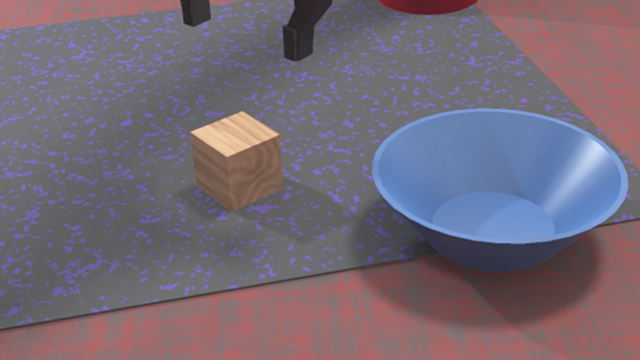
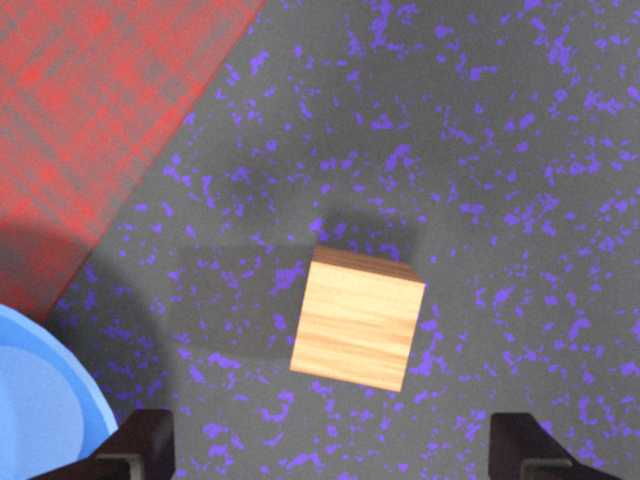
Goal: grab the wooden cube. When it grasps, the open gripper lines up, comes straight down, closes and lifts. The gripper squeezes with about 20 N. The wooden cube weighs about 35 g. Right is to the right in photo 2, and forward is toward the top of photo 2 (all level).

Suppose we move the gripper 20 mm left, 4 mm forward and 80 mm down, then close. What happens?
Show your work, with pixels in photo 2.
Open fingertips: (186, 318) and (369, 319)
Their height above the table: 21 mm
Way in: a finger hits the wooden cube at (398, 314).
Answer: A finger hits the wooden cube on the way in.

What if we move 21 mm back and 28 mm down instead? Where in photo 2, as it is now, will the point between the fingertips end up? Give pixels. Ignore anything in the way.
(330, 459)

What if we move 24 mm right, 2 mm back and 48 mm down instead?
(406, 368)

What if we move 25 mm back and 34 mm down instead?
(330, 460)

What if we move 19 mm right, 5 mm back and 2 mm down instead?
(414, 458)
